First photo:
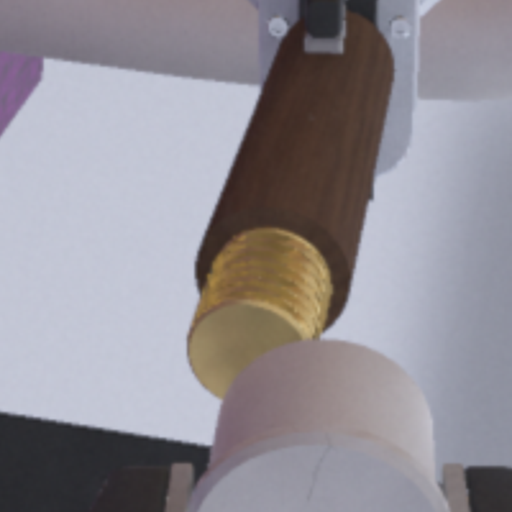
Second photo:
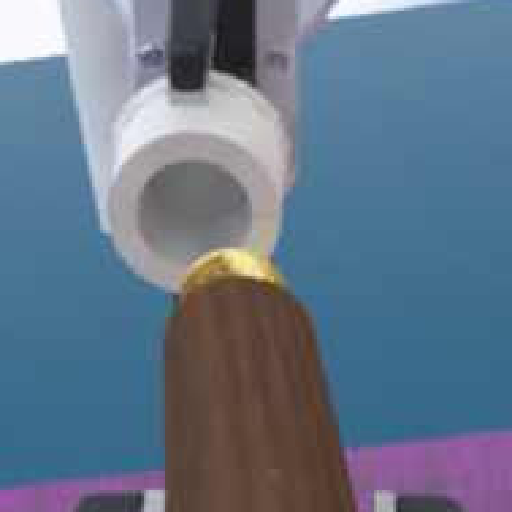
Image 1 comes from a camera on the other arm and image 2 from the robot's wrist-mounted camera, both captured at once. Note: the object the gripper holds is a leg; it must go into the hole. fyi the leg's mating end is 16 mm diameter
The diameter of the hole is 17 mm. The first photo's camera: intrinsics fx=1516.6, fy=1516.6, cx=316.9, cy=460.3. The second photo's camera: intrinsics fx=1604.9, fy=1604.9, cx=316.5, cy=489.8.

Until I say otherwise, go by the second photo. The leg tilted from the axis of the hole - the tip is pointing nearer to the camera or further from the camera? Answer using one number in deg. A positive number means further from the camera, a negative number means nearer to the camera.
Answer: 5.3
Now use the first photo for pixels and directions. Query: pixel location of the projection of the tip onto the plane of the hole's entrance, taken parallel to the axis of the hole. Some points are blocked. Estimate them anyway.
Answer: (243,390)
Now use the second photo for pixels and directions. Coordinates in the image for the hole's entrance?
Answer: (194,215)
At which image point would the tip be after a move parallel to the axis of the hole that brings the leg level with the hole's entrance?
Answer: (234,274)
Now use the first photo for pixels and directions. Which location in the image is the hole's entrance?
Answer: (324,435)
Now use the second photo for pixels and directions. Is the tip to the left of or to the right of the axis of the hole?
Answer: Right
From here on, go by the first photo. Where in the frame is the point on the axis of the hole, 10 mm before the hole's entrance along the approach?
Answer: (326,393)
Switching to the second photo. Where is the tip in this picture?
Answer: (233,298)
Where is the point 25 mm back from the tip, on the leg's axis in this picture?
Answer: (241,364)
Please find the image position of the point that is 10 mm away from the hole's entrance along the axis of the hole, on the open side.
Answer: (191,242)
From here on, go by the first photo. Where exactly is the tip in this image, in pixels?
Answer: (248,357)
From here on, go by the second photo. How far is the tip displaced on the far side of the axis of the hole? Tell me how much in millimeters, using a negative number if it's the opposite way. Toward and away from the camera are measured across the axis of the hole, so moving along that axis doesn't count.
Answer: 8.8
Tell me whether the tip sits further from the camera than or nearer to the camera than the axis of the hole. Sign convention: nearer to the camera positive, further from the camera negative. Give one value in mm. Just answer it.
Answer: -8.8
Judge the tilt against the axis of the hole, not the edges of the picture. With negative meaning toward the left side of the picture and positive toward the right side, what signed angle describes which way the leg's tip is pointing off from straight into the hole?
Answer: -3.5°
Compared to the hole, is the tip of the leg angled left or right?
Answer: Left.
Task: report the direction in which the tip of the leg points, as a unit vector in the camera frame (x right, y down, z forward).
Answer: [-0.09, -0.45, 0.89]
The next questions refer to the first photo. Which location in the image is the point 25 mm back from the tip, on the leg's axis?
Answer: (278,258)
